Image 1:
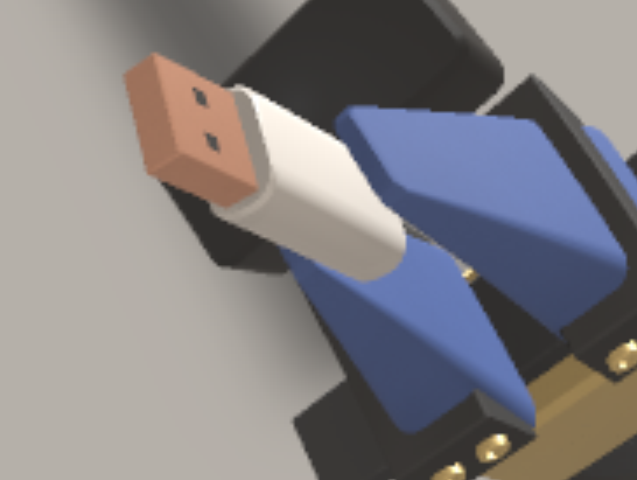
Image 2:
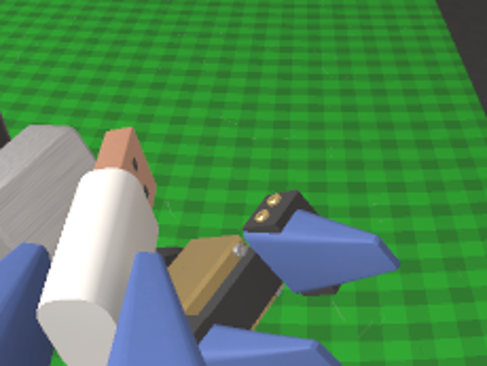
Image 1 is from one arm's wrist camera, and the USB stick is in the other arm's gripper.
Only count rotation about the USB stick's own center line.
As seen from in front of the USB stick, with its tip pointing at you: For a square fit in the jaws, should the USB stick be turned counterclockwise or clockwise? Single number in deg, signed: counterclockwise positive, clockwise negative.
14
